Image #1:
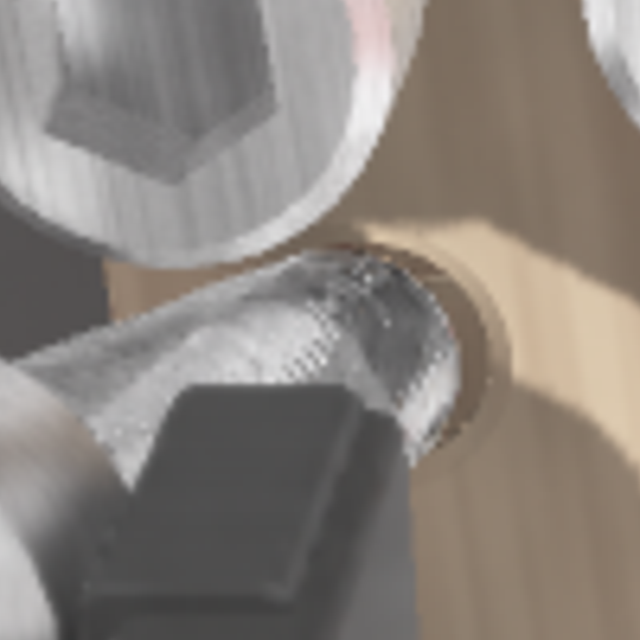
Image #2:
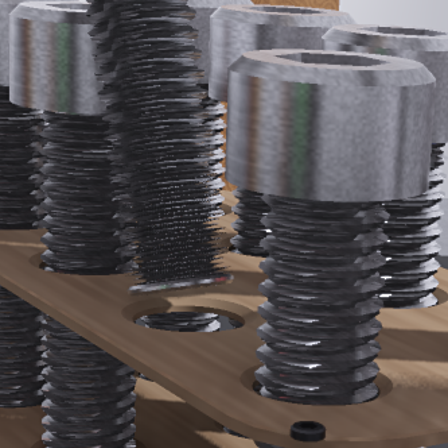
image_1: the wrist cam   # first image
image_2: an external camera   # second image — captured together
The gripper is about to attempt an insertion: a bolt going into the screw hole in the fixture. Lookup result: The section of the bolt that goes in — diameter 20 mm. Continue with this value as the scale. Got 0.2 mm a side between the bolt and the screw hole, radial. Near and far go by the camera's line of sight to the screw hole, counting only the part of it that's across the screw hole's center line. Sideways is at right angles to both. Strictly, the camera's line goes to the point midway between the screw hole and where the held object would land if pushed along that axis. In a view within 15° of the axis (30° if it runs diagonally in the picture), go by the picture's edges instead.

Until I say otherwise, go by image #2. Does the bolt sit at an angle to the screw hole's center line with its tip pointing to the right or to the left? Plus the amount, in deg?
Right, 10 degrees
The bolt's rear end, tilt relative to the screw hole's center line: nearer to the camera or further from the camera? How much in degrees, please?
Further, 14 degrees
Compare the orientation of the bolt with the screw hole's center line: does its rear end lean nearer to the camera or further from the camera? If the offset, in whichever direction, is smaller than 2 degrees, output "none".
Further
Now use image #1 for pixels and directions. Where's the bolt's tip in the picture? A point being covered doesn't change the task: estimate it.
(344, 366)
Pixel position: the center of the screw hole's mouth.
(366, 360)
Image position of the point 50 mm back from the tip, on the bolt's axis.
(174, 458)
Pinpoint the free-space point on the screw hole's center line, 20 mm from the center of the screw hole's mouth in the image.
(328, 464)
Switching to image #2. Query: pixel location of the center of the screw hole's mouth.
(189, 313)
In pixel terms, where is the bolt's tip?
(181, 289)
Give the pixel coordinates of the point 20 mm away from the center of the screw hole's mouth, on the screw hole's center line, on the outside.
(191, 204)
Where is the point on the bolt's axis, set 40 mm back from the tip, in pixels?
(148, 66)
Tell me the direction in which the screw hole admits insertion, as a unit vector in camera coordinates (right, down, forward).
[-0.06, 0.95, 0.30]
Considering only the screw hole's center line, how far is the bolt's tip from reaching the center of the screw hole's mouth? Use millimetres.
4.2 mm
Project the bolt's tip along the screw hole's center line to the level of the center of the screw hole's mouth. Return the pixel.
(180, 312)
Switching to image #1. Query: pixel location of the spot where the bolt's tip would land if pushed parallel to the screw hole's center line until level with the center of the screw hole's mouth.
(352, 345)
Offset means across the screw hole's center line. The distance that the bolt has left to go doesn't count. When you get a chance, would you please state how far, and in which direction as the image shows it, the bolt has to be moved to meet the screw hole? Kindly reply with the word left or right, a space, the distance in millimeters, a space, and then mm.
right 1.5 mm
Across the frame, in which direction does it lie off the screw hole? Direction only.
left
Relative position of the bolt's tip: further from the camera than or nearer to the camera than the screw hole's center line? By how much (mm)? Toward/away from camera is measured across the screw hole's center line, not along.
Nearer, 0.8 mm
